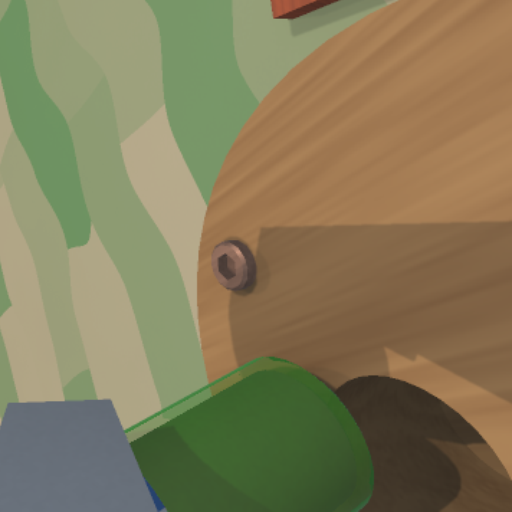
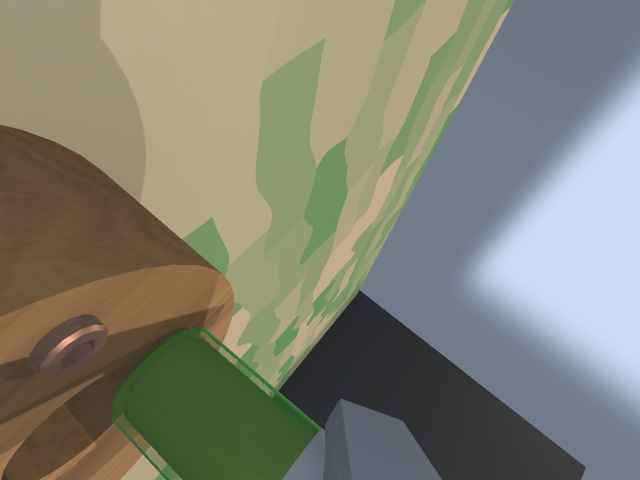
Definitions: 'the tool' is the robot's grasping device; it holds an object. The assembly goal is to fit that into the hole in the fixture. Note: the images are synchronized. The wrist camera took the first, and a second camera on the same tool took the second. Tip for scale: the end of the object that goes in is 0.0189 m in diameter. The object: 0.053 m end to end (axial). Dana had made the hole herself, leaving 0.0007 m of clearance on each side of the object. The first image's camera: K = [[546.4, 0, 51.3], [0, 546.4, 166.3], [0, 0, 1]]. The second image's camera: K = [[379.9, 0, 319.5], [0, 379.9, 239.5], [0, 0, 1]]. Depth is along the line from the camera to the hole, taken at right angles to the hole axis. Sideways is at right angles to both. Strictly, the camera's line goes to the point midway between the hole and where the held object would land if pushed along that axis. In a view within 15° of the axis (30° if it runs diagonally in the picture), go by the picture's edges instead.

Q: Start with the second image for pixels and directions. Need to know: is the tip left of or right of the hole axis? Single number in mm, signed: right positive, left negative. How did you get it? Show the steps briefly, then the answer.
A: Tip at (162, 371), hole at (84, 421)
Gap along the axis ≈ 1.2 mm
Pushed straight in, it lands at (157, 366)
Its miss has a component of 89.9 px right
Scale that way ≈ 7.75 px/mm
Offset = 89.9 / 7.75 = 11.6 mm
Answer: +11.6
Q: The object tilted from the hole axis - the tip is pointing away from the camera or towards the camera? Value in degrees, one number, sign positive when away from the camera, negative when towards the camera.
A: +7
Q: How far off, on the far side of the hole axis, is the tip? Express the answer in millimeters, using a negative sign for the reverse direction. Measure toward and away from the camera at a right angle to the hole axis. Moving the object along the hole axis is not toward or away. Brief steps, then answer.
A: The second image: tip at (162, 371), hole at (84, 421)
The first image: tip at (302, 428), hole at (409, 475)
Let g be the gap along the axis, d the offset away from the second image's camera, and s the offset to the right in the second image
s ≈ 11.6 mm
In the second image it looks 2.0 mm out along the axis: 0.94 g + 0.33 d - 0.03 s = 2.0
In the first image it looks -9.0 mm across the axis (down is positive): -0.86 d - 0.5 s = -9.0
Solving: g = 1.2 mm, d = 3.7 mm
Answer: +3.7
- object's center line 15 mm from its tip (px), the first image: (216, 487)
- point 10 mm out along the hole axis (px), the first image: (347, 510)
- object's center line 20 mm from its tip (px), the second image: (250, 456)
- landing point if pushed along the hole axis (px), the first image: (309, 425)
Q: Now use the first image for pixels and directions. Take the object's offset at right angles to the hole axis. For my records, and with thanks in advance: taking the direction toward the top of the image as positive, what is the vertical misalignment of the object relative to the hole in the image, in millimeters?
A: +8.3 mm
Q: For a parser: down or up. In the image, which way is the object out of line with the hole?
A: up
